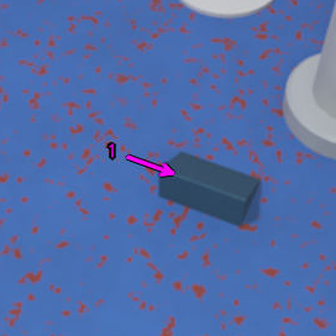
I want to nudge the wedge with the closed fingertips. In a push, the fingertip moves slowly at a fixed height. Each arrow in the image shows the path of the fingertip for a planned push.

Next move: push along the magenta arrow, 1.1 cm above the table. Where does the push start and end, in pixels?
From (128, 157) to (172, 173)

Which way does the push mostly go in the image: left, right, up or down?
right

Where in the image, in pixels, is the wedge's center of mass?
(207, 186)

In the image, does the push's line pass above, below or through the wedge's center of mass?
Through it

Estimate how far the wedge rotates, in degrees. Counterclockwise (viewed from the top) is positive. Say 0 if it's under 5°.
0
